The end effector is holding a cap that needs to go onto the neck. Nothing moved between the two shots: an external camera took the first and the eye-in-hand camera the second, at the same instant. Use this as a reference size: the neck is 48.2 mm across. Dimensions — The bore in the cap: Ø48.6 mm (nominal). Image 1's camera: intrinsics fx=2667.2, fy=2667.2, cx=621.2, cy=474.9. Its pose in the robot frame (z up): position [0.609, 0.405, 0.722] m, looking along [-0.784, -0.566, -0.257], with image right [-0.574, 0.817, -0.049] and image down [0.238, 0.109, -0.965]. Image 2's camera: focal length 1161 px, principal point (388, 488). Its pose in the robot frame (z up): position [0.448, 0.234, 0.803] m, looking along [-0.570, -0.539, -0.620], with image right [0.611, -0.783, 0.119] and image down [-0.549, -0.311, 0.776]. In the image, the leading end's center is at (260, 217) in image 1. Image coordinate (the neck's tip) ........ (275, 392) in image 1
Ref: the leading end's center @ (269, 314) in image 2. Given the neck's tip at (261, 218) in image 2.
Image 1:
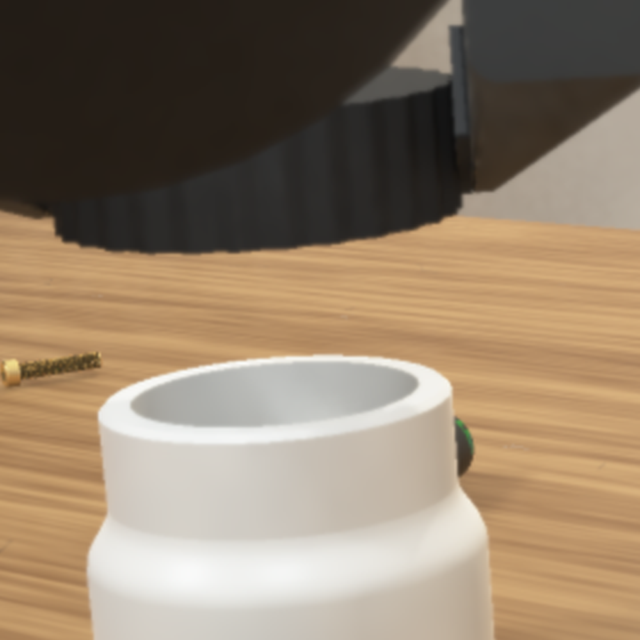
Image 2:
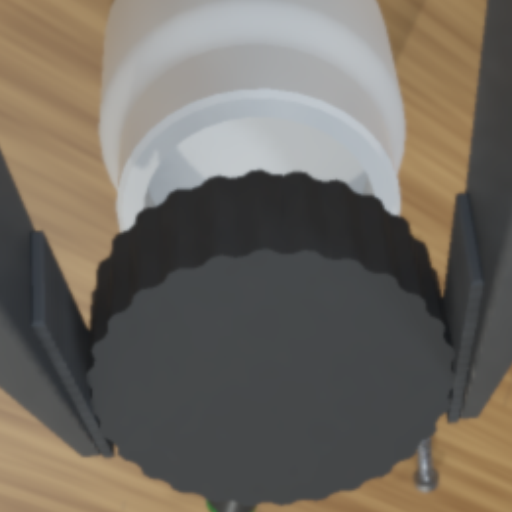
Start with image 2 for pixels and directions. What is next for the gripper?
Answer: It's lined up and straight, so push it straight on.
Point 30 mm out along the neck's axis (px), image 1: (257, 175)
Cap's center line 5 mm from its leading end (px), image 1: (257, 180)
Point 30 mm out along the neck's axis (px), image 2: (271, 339)
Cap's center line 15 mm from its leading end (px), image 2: (274, 382)
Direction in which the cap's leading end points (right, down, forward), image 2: [-0.12, -0.78, 0.62]
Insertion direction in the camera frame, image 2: [-0.12, -0.78, 0.62]
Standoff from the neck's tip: 24.2 mm
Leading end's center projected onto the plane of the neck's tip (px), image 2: (261, 217)
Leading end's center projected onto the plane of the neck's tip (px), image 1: (275, 392)
